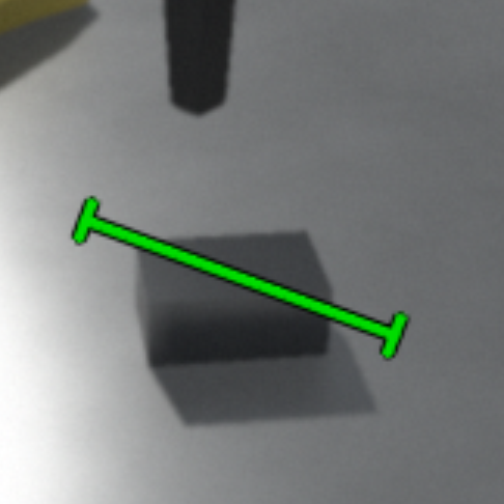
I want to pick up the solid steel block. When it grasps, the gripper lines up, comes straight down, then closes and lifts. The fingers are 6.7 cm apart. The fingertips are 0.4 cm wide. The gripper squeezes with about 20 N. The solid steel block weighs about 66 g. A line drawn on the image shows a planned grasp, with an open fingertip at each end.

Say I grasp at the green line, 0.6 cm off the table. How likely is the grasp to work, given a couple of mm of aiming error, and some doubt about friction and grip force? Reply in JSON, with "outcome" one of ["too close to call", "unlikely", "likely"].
{"outcome": "unlikely"}
